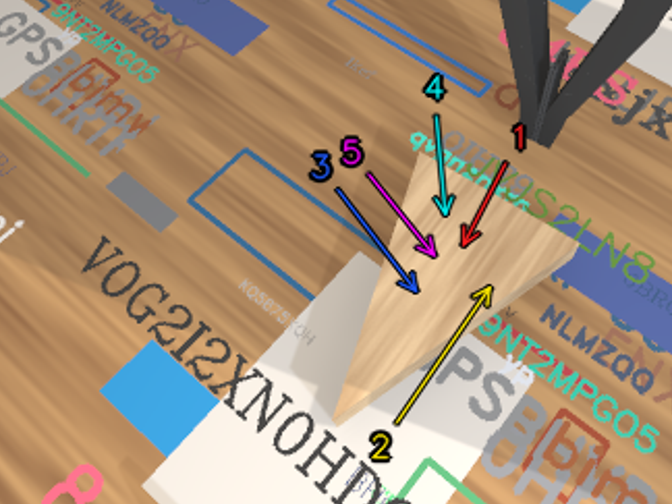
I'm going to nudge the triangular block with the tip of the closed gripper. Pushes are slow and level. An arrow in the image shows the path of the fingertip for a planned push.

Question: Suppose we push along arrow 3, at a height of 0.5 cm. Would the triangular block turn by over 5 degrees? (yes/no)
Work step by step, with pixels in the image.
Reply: The push goes from [337, 189] to [415, 290].
In the image, it goes mostly down.
The center of mass is at [447, 269].
The push's line passes left of the center of mass.
Pushing down, left of the center of mass, turns it counterclockwise.
Answer: yes
